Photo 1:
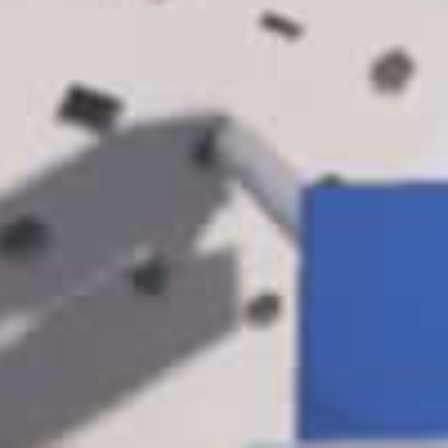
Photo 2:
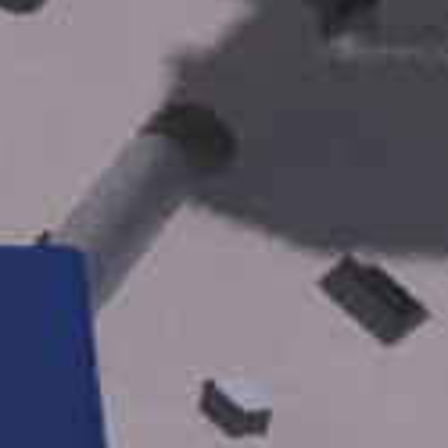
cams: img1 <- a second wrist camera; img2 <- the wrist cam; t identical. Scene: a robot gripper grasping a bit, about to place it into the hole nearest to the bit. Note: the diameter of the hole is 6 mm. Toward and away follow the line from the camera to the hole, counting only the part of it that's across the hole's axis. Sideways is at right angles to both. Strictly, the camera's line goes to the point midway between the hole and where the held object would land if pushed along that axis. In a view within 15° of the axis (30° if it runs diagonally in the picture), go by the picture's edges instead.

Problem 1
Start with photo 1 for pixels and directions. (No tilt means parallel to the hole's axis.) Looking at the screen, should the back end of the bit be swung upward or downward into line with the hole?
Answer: upward

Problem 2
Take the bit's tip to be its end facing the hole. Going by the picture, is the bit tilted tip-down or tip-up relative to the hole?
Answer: tip-up

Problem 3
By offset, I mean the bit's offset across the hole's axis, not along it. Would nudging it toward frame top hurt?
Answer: Yes

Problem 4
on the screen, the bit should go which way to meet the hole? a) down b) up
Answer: a

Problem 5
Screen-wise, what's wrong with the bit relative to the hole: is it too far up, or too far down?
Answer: It's too far up on the screen.

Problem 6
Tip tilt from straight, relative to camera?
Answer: 3° toward the camera.

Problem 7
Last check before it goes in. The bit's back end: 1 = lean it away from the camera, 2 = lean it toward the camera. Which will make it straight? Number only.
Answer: 2
